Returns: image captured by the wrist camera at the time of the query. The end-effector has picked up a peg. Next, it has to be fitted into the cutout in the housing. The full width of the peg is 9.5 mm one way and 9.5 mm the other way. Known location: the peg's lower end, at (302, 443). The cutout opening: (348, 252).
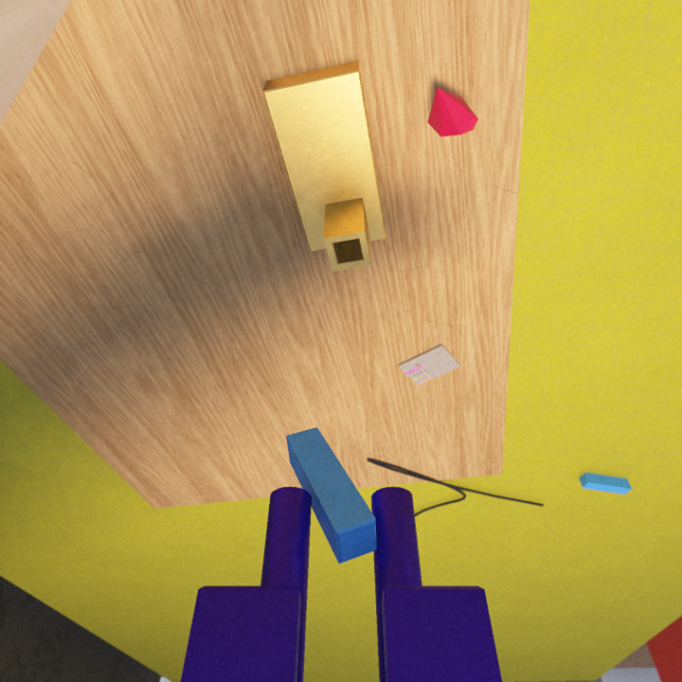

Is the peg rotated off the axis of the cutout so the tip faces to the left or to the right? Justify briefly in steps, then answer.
Tip at (302, 443)
30 mm back along its center line: (338, 508)
If it were straight, that would be at (296, 544)
The difference has a component of 41.7 px to the right
At about 4.01 px/mm, that's 41.7 / 4.01 = 10.4 mm
Its rear end leans asin(10.4 / 30) = 20° that way, so its tip points to the left
So: left
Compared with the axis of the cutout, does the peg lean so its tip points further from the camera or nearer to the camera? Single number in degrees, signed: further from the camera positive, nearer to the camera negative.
24
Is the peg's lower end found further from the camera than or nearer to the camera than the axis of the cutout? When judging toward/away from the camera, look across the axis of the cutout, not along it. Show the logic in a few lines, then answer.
Tip at (302, 443), cutout at (348, 252)
Gap along the axis ≈ 91.3 mm
Pushed straight in, it lands at (314, 260)
Its miss has a component of 9.0 px further from the camera
Scale that way ≈ 1.95 px/mm
Offset = 9.0 / 1.95 = 4.6 mm
So: further
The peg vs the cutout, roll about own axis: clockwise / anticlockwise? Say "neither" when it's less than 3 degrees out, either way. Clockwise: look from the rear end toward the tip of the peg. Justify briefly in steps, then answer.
Across its tip, its midline runs from (289, 447) to (316, 440)
Matched to the cutout, that would run from (289, 449) to (315, 437)
So it's rolled about 11° clockwise
So: clockwise
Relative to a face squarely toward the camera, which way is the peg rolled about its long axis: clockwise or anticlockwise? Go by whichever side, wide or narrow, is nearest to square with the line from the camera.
clockwise
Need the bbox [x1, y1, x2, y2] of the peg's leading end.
[287, 428, 317, 459]
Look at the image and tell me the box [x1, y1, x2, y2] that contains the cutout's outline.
[332, 239, 362, 264]
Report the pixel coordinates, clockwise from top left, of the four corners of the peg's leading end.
(287, 435), (314, 428), (317, 451), (291, 459)
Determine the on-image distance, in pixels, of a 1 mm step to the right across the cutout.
2.4
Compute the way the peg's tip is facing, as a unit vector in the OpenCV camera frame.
[-0.36, -0.35, 0.87]
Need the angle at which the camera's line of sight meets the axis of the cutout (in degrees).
35 degrees
